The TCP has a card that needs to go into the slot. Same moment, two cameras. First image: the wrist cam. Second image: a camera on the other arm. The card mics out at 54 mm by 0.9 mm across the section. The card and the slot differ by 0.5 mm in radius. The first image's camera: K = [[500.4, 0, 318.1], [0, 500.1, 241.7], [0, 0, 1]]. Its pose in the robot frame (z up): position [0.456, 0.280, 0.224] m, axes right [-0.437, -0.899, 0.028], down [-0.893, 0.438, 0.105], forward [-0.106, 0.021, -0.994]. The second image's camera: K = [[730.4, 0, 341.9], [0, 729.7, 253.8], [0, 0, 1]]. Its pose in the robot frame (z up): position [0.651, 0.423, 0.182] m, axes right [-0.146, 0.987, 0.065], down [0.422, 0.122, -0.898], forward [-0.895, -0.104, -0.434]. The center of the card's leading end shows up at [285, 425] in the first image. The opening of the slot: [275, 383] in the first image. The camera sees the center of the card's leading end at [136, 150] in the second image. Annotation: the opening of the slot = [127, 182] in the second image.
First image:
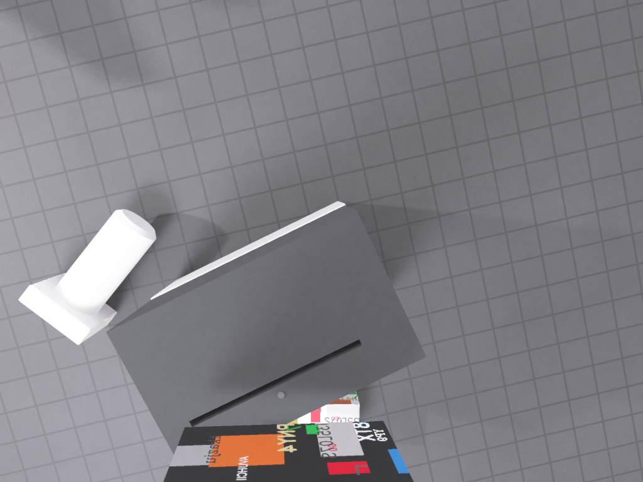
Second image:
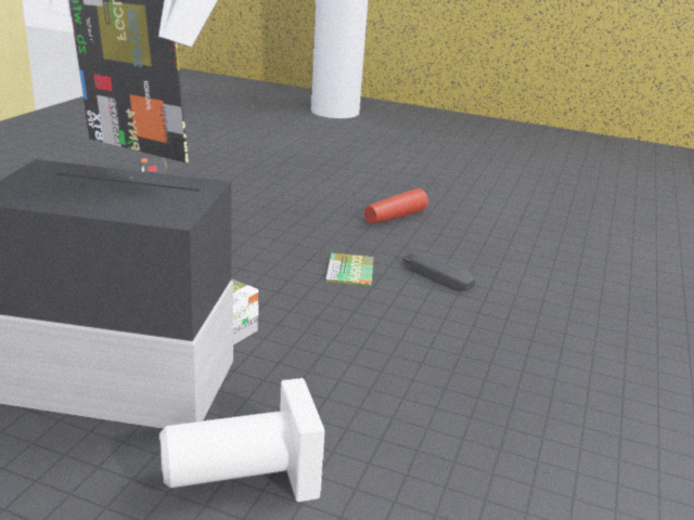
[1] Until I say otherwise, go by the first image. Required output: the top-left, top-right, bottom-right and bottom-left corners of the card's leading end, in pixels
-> [190, 426], [378, 420], [378, 423], [190, 429]
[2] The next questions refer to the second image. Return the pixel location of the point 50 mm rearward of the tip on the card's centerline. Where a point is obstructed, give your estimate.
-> [119, 11]
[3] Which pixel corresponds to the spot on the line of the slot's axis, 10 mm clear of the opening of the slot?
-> [125, 156]
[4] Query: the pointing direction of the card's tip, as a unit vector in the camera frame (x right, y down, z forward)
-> [0.00, 0.91, 0.42]
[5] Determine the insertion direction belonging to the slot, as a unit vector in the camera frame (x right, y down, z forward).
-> [-0.07, 0.90, 0.43]
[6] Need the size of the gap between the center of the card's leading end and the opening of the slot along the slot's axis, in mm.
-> 10 mm
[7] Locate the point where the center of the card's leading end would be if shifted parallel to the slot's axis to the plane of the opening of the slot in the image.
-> [137, 174]
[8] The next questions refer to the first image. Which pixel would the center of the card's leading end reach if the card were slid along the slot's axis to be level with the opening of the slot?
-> [286, 409]
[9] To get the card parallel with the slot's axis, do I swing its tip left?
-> no
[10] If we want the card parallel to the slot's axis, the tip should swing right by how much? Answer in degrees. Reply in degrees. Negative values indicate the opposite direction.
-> 3
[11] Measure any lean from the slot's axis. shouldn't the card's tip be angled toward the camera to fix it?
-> yes
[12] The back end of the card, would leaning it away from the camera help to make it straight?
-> Yes
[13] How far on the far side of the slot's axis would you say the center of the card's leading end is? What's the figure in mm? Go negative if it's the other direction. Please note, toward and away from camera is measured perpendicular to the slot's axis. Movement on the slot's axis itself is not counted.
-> 8
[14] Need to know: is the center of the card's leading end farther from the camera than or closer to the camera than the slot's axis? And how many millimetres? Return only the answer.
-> farther, 8 mm
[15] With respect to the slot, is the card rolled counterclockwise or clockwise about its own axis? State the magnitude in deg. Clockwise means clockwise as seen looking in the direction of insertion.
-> clockwise, 26°
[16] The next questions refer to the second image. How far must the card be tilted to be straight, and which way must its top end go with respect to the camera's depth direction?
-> 2 degrees, top end toward the camera
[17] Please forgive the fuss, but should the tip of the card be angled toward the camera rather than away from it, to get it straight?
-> No
